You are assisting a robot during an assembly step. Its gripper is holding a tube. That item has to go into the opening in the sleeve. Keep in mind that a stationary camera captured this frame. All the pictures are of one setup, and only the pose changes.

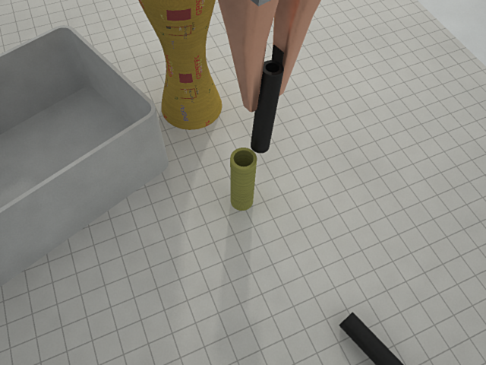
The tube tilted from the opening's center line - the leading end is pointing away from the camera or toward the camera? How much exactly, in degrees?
Toward, 3°

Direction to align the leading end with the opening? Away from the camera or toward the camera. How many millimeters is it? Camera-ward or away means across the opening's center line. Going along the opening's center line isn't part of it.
Toward, 9.5 mm

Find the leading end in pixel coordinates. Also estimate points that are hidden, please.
[259, 145]

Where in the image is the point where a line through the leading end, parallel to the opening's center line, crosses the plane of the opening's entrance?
[259, 146]

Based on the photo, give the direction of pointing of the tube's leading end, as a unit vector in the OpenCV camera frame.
[-0.07, 0.55, 0.83]

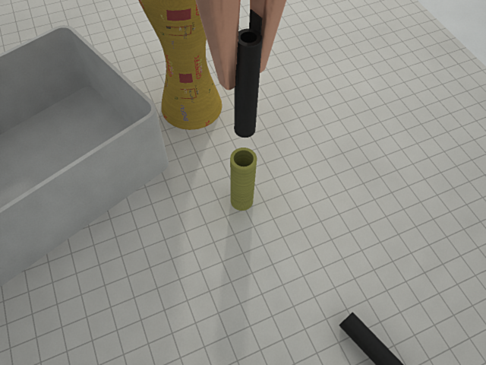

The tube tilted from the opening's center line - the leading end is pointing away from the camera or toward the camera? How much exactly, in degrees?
0°

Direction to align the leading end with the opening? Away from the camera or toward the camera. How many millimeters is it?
0.0 mm

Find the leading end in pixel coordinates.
[244, 129]

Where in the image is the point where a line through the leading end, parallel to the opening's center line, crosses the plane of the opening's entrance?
[243, 158]

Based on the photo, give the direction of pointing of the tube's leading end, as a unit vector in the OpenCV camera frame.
[-0.02, 0.51, 0.86]
